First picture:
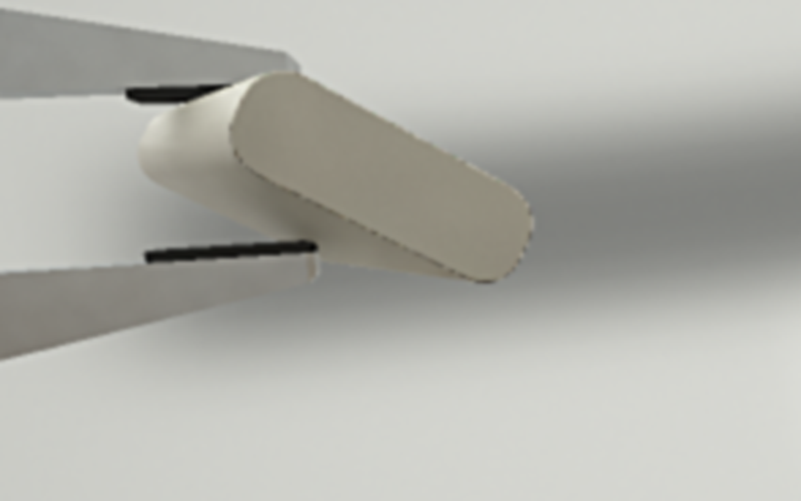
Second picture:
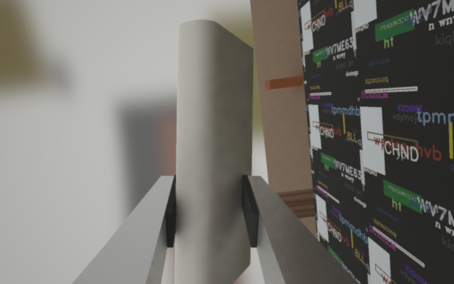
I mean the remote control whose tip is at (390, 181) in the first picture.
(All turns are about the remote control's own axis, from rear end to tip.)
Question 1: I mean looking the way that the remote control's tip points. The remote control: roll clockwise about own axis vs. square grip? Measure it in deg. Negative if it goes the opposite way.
-30

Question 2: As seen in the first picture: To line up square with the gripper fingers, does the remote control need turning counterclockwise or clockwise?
counterclockwise
